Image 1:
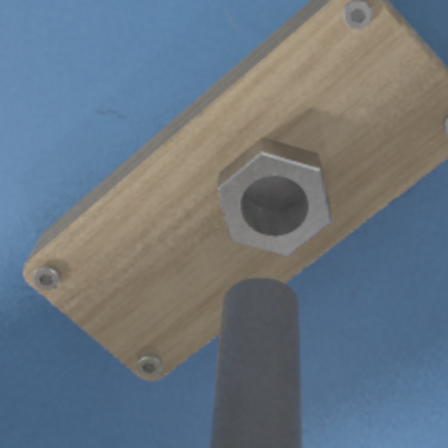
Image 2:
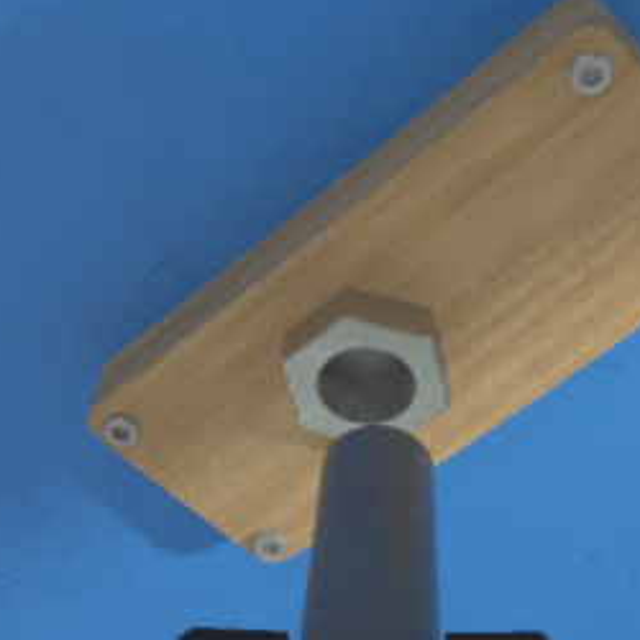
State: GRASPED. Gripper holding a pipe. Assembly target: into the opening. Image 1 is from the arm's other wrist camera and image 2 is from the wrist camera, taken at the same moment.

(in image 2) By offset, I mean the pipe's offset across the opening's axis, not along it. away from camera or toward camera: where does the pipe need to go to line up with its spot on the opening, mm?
away from camera, 5.9 mm

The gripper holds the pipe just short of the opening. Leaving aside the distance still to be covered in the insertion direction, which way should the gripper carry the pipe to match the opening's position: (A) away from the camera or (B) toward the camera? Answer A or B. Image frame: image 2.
A

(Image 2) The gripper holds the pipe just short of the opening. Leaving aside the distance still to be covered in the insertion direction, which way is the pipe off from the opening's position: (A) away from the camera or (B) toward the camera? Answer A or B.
B

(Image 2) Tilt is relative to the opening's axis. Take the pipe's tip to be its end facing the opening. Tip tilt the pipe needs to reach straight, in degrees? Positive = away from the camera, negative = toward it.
-12°

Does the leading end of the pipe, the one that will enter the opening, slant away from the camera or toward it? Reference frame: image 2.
away

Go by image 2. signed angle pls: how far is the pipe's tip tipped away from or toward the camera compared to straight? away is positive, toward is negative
+12°

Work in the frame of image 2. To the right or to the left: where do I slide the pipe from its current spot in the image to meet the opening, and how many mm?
To the left, 2.0 mm

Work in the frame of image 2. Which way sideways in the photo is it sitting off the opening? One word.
right
